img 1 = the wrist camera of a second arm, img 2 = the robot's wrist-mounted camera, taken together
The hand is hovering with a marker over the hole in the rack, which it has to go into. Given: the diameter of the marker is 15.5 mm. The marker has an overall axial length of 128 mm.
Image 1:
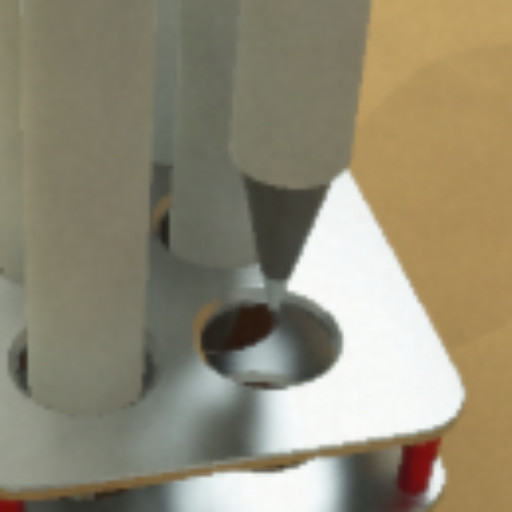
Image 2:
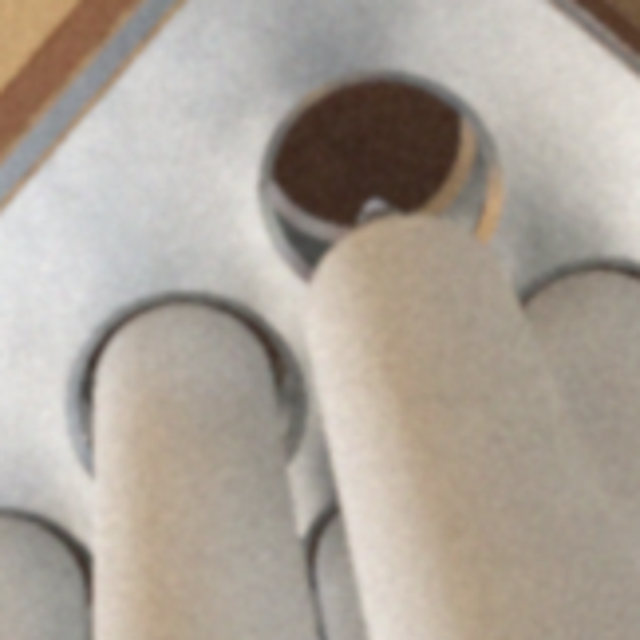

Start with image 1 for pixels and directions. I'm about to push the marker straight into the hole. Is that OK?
Yes. It's lined up and straight, so slide it straight in.

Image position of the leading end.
(273, 306)

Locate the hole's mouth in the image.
(268, 336)

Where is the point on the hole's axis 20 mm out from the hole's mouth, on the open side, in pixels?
(280, 221)

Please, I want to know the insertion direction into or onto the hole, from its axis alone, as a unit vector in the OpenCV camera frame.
[-0.02, 0.81, 0.58]

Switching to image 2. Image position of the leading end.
(374, 209)

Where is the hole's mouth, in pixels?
(380, 189)

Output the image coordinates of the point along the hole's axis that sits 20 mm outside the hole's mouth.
(407, 266)

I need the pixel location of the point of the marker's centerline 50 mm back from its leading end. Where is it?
(452, 446)

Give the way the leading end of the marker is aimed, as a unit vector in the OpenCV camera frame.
[0.00, -0.12, 0.99]

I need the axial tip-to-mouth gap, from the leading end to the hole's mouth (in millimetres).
5 mm

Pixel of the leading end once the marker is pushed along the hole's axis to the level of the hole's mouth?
(369, 192)

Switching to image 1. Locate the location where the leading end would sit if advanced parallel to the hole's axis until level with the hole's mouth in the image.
(270, 331)
